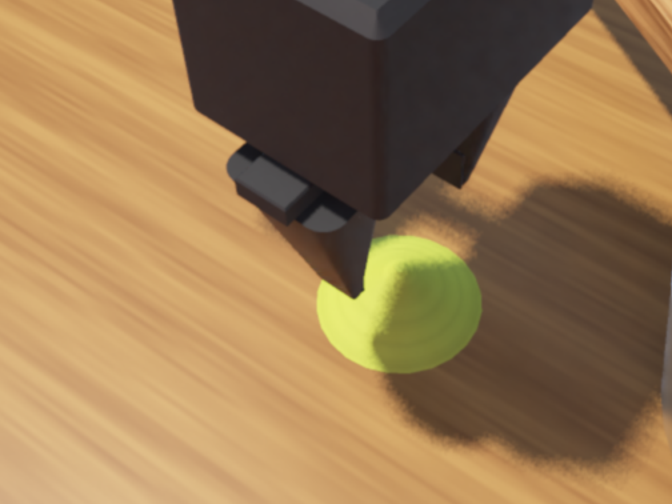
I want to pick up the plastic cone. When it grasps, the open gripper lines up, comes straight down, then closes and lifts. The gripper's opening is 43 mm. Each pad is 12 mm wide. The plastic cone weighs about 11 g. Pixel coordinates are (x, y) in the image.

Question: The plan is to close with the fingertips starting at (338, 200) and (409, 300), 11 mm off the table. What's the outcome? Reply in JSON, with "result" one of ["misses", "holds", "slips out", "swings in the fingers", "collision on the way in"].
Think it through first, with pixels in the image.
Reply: Way in: a finger hits the plastic cone at (416, 295).
Answer: {"result": "collision on the way in"}
